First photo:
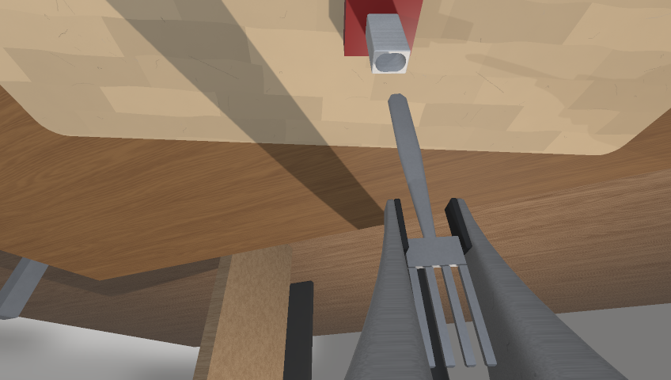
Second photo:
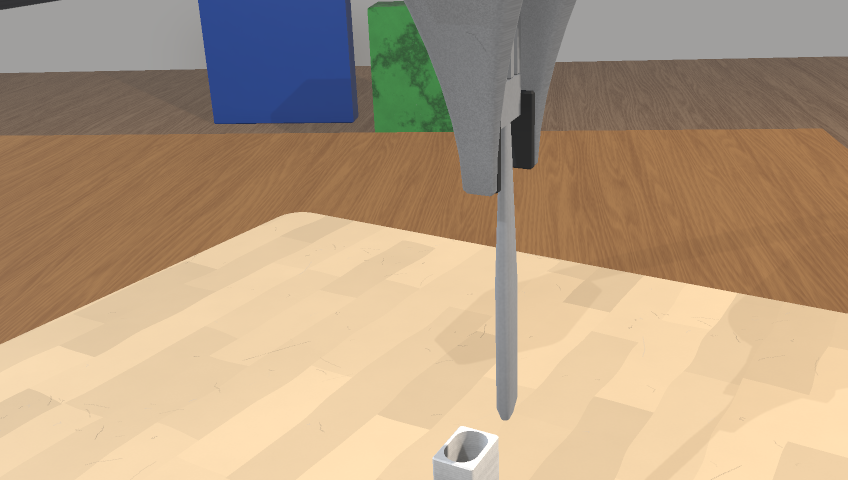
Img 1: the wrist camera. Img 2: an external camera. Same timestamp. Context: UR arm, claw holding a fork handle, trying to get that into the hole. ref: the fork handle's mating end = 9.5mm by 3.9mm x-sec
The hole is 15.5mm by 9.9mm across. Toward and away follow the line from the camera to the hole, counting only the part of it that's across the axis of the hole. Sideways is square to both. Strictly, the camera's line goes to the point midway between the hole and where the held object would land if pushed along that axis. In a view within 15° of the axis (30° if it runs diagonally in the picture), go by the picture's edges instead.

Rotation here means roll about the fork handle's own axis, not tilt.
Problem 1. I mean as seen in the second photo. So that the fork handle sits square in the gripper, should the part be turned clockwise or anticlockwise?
Clockwise
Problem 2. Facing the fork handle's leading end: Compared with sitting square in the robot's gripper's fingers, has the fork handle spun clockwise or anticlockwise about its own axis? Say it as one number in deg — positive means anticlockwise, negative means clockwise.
-5.7
